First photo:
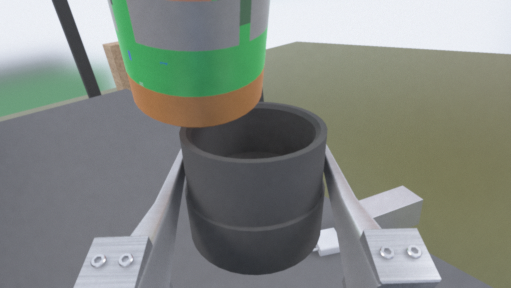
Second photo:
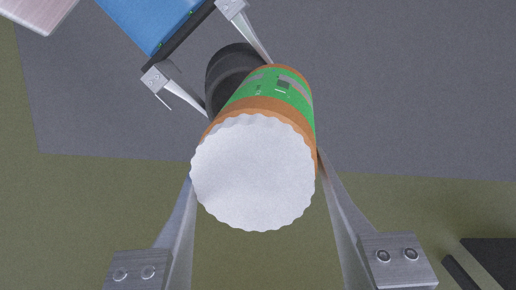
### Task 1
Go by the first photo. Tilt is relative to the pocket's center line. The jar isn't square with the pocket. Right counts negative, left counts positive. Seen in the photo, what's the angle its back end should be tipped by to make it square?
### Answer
3°
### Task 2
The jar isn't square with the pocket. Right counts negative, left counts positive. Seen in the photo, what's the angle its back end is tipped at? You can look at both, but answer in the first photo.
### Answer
-3°
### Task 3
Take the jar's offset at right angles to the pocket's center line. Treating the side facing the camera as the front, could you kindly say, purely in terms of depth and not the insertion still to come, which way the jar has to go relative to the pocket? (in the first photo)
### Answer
Toward the front
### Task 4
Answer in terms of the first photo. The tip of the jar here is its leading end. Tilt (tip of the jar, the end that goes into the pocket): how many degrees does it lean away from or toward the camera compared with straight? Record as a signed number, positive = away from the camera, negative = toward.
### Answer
17°
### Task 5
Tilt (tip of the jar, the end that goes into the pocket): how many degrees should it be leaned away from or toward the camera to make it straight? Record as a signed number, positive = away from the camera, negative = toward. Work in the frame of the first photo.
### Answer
-17°
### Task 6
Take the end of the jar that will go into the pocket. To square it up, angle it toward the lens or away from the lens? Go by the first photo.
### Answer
Toward the lens
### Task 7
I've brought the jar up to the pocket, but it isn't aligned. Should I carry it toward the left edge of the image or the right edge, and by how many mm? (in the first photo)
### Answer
The right edge, 23.3 mm
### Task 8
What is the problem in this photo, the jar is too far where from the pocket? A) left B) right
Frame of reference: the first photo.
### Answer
A
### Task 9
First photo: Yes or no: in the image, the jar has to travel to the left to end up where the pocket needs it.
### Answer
No
